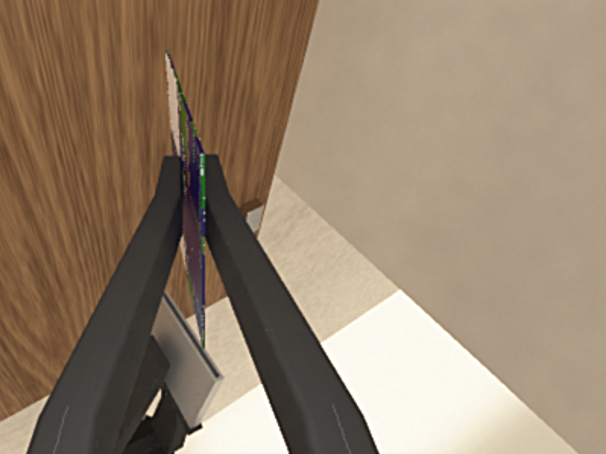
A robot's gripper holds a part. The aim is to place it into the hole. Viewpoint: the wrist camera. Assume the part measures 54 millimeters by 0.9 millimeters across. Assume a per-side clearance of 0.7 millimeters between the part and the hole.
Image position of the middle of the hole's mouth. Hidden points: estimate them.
(182, 323)
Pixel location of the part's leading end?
(189, 284)
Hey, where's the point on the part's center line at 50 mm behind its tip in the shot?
(185, 192)
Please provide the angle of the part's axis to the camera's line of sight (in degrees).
35 deg
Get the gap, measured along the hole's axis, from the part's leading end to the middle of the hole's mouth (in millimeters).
29.5 mm
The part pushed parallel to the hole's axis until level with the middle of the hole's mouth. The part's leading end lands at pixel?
(170, 331)
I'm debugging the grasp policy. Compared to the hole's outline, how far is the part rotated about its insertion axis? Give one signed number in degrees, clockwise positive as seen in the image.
21°
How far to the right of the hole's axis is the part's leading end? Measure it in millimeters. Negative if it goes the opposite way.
-3.3
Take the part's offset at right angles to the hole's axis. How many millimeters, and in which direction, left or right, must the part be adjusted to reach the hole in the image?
3.3 mm, right
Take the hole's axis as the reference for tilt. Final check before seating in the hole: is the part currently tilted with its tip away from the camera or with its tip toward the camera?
It is tilted with its tip 15° away from the camera.
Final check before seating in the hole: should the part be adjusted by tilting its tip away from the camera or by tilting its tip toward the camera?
It should be adjusted by tilting its tip 15° toward the camera.
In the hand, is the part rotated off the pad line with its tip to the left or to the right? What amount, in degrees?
0 deg
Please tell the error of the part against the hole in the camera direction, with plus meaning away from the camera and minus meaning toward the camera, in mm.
-7.2 mm
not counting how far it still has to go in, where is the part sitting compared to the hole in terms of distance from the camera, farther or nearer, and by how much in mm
nearer, 7.2 mm
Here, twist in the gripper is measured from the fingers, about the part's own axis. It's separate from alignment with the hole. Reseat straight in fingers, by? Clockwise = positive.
+10°
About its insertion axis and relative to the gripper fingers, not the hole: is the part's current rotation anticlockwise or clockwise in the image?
anticlockwise
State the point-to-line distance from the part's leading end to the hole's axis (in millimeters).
8.0 mm
